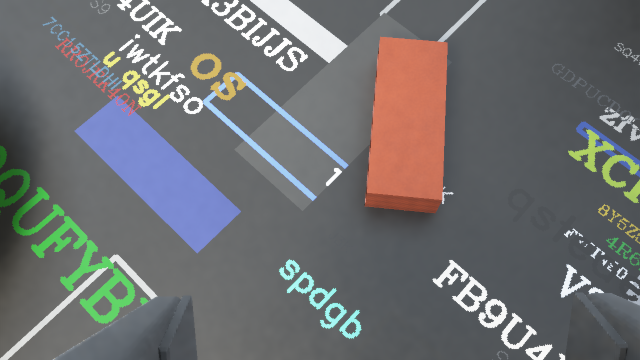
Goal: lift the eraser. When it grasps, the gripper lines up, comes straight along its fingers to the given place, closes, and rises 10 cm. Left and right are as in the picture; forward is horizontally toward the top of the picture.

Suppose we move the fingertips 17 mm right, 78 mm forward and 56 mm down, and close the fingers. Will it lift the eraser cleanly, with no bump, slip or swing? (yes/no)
yes

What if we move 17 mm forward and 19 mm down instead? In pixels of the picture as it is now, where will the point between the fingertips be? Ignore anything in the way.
(371, 266)

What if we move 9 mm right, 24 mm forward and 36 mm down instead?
(400, 256)
